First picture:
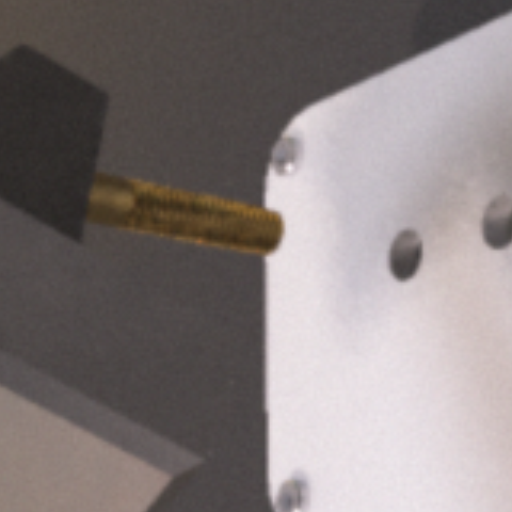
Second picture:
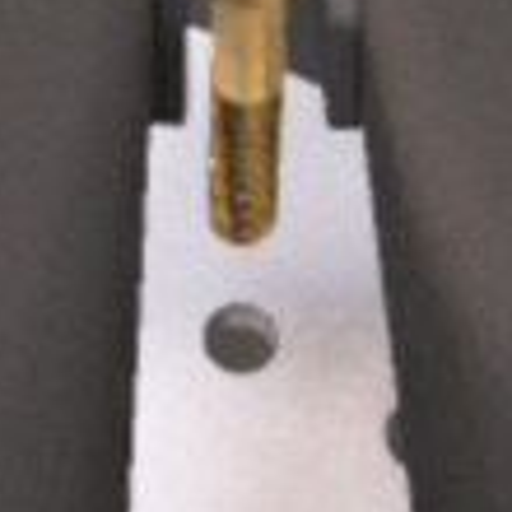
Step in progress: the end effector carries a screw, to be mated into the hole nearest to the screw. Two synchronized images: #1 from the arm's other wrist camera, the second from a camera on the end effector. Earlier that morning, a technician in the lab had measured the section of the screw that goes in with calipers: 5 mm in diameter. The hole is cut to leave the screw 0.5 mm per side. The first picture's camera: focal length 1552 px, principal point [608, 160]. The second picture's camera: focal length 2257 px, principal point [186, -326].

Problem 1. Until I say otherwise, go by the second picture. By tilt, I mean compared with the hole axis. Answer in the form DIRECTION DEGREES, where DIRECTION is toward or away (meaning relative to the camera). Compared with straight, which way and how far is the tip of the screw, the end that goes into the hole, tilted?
toward 2
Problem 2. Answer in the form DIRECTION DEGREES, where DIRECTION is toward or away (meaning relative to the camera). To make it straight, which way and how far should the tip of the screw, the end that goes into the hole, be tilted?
away 2
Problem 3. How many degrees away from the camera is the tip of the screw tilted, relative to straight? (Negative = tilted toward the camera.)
-2°
